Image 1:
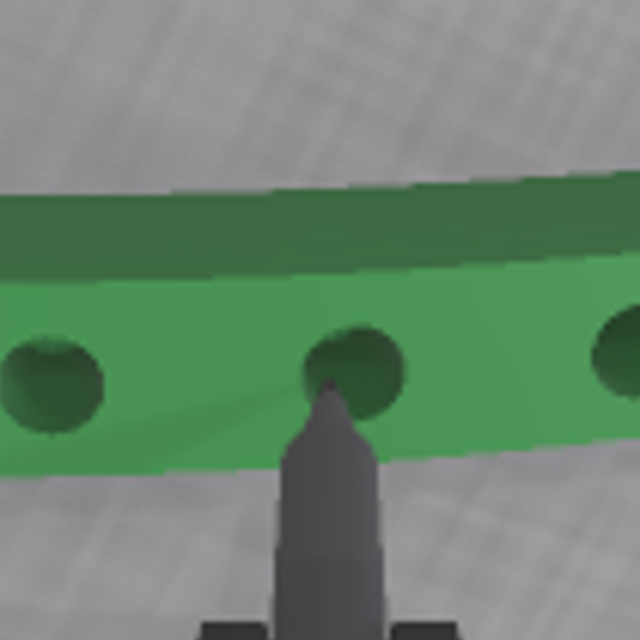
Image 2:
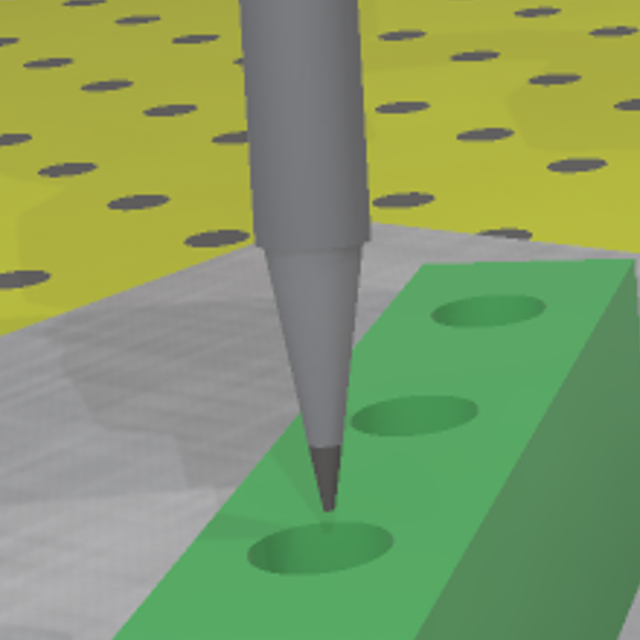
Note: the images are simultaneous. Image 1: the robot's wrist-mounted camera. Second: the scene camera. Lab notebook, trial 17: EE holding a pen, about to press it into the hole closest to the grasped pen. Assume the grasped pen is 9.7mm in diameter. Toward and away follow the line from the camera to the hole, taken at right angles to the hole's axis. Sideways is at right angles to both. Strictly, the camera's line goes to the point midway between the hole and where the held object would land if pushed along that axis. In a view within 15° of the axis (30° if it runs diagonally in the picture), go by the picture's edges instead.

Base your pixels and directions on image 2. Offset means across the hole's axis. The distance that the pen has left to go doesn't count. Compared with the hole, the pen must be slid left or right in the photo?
Left

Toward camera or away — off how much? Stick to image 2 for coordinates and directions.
3 mm away from the camera.

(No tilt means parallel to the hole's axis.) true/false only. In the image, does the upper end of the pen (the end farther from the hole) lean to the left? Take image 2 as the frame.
false

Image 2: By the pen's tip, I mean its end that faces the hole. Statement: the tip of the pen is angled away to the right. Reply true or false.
false

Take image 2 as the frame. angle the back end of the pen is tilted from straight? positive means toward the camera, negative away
-8°

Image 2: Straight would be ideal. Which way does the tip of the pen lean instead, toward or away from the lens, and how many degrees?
Toward the lens, 8°

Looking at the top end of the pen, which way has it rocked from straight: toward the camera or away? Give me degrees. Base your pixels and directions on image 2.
Away from the camera, 8°
